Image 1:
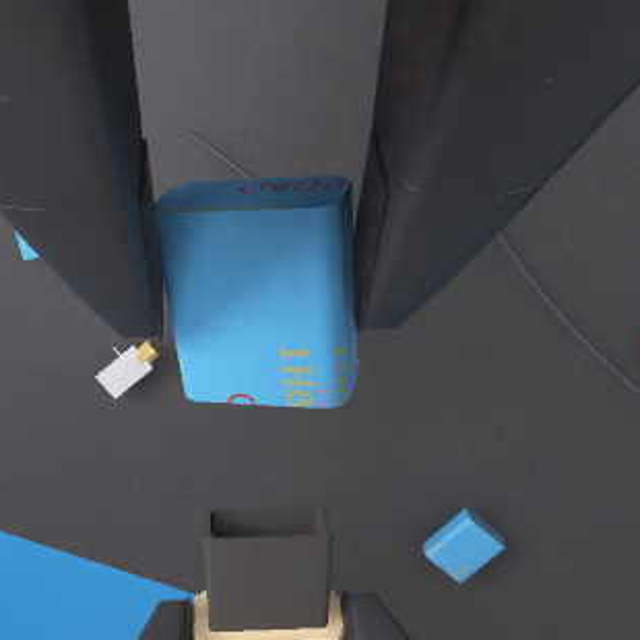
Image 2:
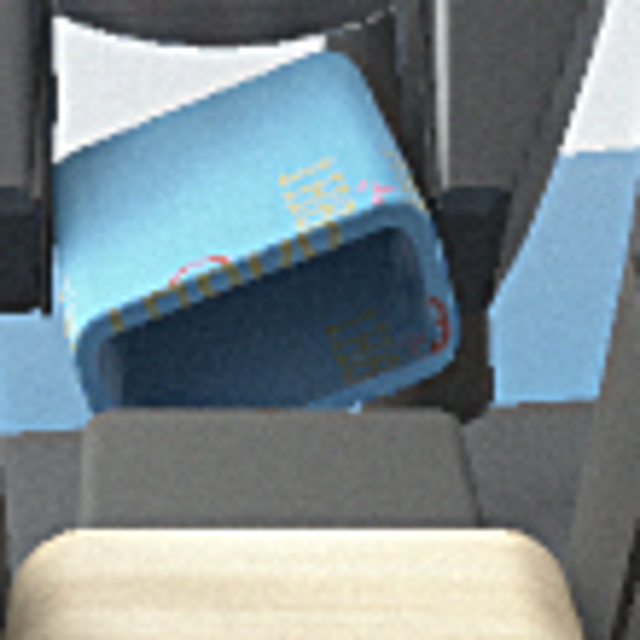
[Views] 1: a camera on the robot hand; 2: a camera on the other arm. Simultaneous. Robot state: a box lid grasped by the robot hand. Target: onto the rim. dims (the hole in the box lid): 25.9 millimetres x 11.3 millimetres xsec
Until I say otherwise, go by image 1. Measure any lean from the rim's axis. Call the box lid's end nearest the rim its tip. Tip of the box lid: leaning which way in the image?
Right
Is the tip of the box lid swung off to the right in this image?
Yes.
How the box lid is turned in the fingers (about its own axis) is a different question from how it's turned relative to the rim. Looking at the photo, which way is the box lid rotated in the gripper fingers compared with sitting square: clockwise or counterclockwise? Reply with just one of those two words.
clockwise
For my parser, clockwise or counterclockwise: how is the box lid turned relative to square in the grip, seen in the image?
clockwise
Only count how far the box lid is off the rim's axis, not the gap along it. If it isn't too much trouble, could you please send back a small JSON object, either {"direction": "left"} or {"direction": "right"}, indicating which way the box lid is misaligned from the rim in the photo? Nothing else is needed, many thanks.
{"direction": "right"}
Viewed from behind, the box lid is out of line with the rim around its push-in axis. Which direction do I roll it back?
Counterclockwise
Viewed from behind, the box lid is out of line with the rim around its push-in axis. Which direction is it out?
Clockwise
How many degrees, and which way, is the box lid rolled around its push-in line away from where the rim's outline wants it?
20° clockwise.
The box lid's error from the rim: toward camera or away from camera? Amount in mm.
Away from camera, 2 mm.
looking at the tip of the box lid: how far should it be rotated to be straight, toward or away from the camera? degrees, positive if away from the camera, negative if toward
-4°
